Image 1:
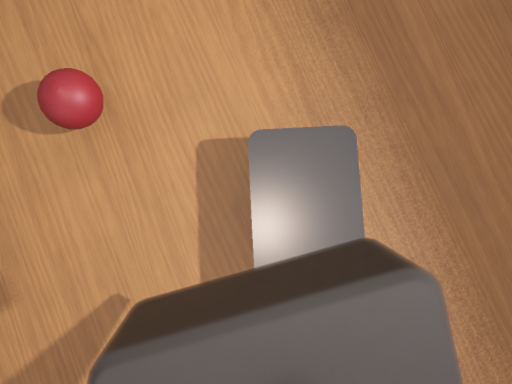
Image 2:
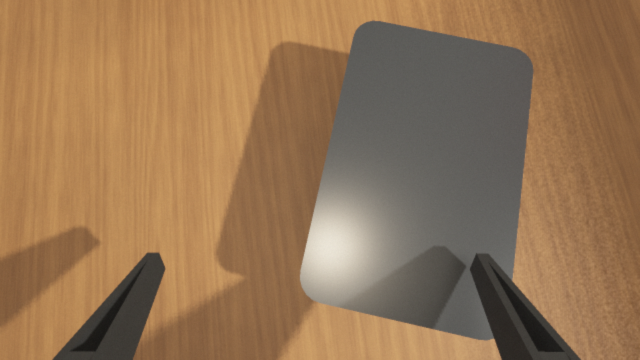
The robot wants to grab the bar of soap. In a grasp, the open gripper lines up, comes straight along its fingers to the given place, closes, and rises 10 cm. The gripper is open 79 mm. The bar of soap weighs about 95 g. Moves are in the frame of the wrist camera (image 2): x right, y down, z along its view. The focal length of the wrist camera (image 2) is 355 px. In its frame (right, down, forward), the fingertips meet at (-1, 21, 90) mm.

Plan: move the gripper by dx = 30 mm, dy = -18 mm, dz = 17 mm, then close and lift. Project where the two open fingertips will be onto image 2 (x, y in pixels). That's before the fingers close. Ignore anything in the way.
(287, 188) and (546, 189)

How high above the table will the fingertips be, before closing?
17 mm

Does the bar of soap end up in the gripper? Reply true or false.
true

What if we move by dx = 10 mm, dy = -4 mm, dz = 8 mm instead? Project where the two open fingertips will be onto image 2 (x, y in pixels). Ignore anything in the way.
(213, 240) and (497, 241)

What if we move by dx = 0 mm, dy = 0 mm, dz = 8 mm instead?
(175, 254) and (460, 254)
